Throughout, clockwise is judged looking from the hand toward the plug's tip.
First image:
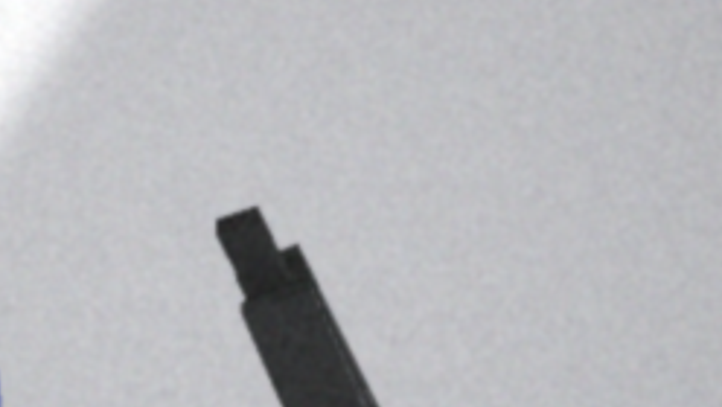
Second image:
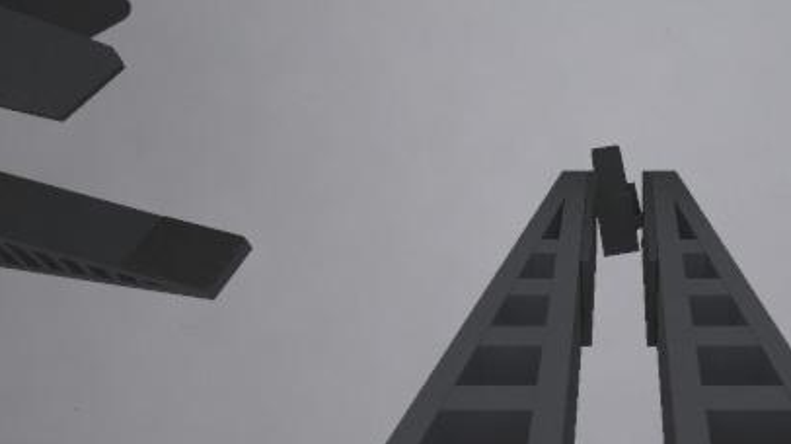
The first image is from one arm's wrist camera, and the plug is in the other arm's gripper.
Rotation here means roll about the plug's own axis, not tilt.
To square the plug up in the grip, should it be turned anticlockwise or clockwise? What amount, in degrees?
clockwise, 8 deg

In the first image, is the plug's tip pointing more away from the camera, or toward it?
toward

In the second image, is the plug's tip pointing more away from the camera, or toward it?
away
